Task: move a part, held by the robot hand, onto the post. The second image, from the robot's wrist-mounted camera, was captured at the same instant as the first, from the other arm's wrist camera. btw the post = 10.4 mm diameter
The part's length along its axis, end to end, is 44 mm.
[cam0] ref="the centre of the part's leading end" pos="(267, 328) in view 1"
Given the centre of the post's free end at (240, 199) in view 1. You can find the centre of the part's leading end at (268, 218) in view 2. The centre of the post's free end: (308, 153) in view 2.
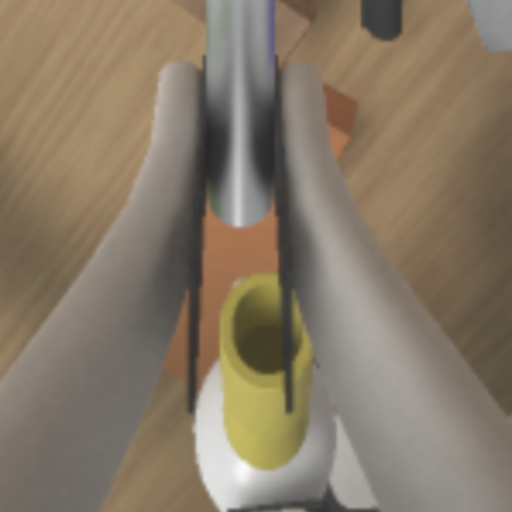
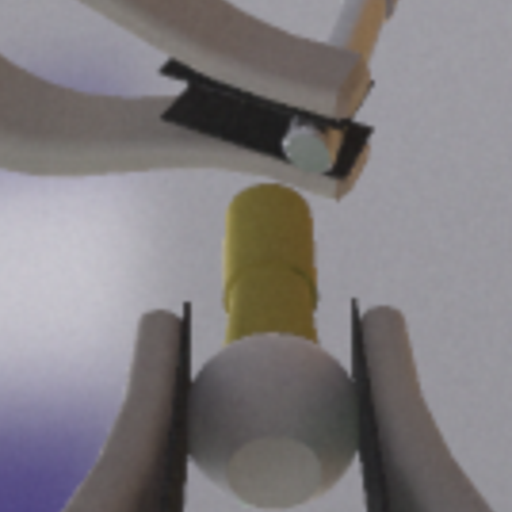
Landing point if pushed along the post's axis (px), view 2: (303, 134)
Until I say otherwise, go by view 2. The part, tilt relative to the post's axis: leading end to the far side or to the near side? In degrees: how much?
Far side, 6 degrees
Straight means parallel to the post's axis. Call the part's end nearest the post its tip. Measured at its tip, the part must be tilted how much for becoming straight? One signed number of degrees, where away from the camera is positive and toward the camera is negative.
-6°
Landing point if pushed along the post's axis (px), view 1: (267, 205)
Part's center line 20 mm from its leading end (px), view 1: (266, 385)
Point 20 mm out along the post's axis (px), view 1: (240, 311)
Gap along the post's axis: 22 mm
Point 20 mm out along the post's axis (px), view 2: (277, 231)
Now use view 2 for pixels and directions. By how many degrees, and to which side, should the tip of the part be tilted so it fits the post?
17° to the right
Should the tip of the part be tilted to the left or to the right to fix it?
The tip should be tilted to the right.
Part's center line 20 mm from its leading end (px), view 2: (270, 317)
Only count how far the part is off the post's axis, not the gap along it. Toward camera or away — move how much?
4 mm away from the camera.
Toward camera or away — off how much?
4 mm toward the camera.
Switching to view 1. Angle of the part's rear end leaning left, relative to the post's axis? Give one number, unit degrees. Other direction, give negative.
0
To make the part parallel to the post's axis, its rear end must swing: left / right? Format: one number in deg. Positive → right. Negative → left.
0
